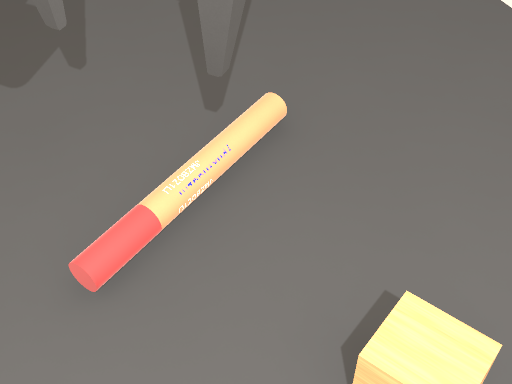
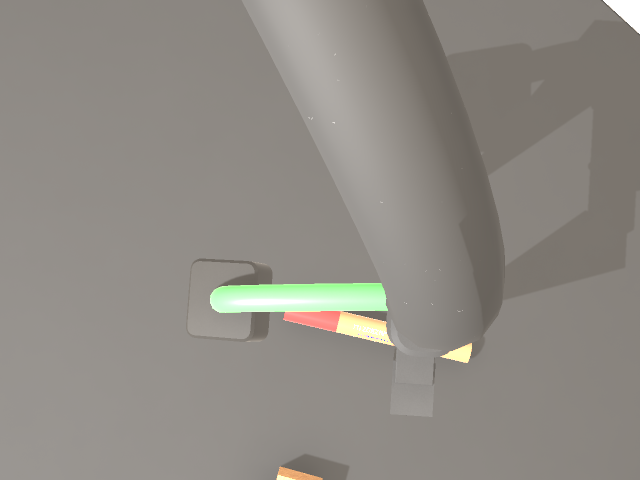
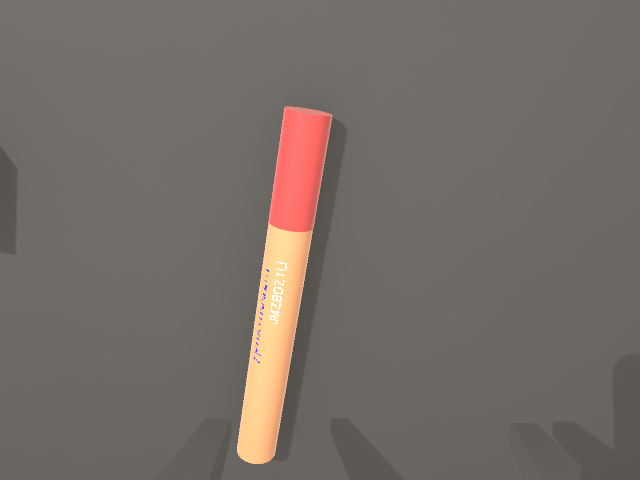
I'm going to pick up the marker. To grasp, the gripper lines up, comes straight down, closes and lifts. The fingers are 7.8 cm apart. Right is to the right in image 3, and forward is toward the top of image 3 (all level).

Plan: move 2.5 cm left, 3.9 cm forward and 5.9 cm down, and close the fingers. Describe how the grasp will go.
It's held firmly, and lifts cleanly.

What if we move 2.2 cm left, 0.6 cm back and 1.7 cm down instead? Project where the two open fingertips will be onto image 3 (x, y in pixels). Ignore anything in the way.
[171, 404] and [418, 408]
